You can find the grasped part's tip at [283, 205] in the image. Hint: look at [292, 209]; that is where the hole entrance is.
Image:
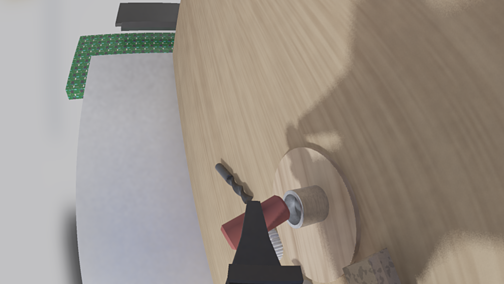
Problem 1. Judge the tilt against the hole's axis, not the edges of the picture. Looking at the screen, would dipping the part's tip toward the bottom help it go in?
Yes

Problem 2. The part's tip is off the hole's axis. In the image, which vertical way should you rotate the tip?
Down

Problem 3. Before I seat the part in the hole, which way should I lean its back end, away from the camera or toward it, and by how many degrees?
Toward the camera, by 14.9 degrees.

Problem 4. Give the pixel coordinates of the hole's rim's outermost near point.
[300, 207]

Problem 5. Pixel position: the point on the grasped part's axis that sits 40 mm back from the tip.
[230, 236]

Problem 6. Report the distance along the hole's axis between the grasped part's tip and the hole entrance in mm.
6.2 mm

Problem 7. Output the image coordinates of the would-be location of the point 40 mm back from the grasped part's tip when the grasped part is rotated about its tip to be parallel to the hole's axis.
[225, 217]

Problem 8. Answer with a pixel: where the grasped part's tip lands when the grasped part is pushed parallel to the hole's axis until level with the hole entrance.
[291, 203]

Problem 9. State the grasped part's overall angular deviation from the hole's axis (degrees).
23.9°
